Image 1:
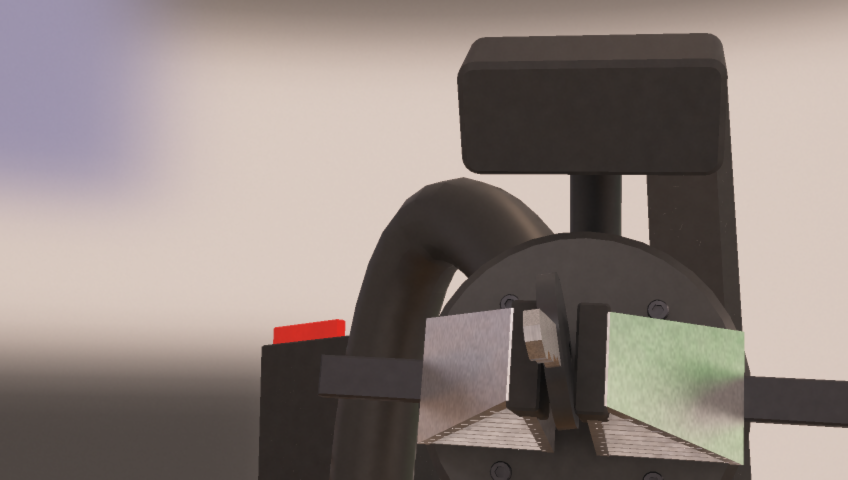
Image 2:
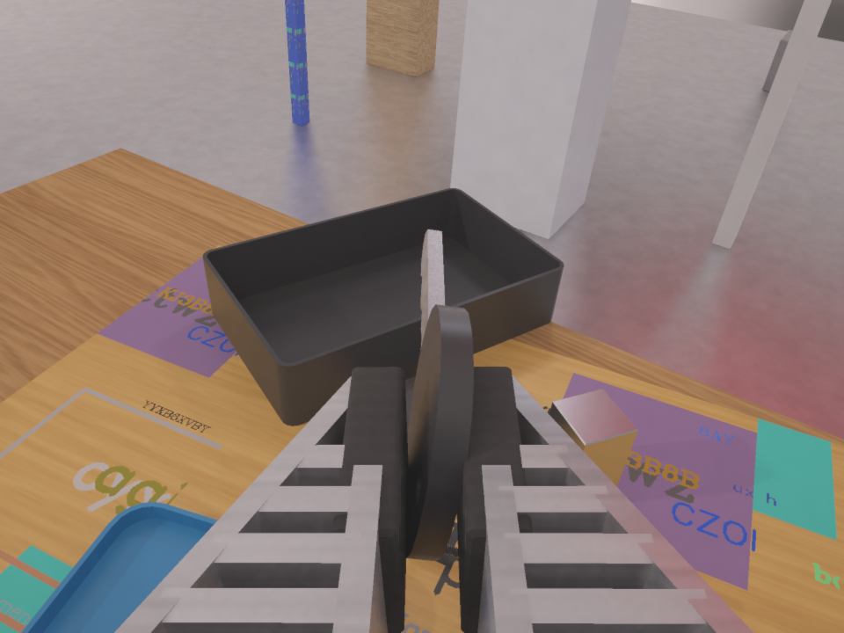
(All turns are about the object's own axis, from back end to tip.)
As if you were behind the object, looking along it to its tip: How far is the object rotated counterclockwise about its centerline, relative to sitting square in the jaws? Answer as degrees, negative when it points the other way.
-10
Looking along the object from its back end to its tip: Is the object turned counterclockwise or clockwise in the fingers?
clockwise
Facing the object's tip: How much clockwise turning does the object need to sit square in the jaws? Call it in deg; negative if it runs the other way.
10
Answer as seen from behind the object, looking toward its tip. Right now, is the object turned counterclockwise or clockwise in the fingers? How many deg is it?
clockwise, 10°
